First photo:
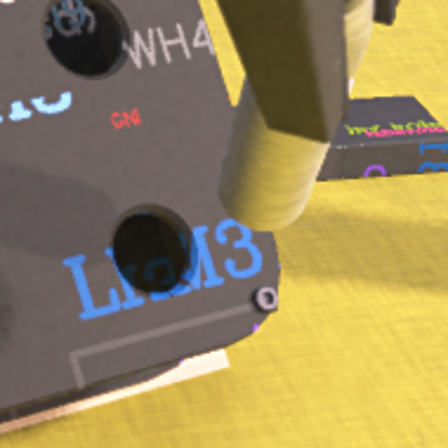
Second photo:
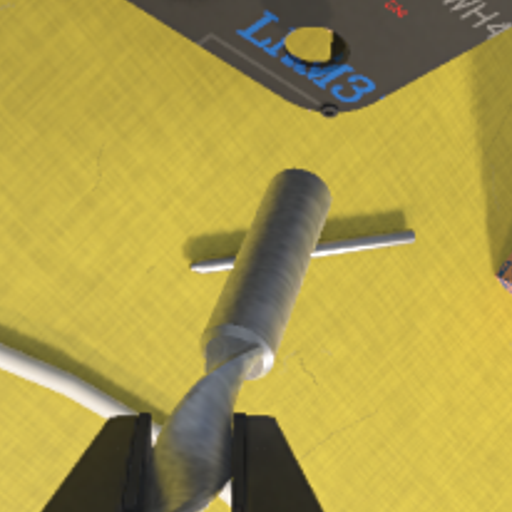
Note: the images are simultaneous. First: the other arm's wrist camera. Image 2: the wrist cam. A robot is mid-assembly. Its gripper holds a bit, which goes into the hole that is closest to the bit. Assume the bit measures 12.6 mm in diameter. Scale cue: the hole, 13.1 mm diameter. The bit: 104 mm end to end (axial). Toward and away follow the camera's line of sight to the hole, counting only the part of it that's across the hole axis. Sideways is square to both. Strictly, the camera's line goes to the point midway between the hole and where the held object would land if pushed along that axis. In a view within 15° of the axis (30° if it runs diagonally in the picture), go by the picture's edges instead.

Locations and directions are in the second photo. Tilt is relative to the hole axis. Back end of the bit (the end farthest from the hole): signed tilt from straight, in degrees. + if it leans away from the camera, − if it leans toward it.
-20°
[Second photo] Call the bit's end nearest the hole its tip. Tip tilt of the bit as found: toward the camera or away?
As found, the tip is tilted 20° away from the camera.
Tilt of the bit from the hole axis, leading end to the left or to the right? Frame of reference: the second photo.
right
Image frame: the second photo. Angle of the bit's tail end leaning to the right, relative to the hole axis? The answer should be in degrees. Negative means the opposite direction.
-10
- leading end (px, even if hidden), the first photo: (262, 190)
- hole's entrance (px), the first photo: (154, 250)
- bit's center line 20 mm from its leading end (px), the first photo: (277, 142)
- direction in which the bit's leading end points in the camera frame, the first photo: [-0.19, 0.32, 0.93]
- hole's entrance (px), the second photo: (314, 51)
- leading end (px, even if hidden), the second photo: (300, 191)
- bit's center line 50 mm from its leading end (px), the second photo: (228, 371)
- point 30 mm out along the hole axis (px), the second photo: (302, 171)
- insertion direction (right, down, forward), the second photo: [0.11, -0.88, 0.45]
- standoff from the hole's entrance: 34.6 mm
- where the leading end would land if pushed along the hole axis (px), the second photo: (314, 51)
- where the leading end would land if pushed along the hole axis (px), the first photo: (154, 250)
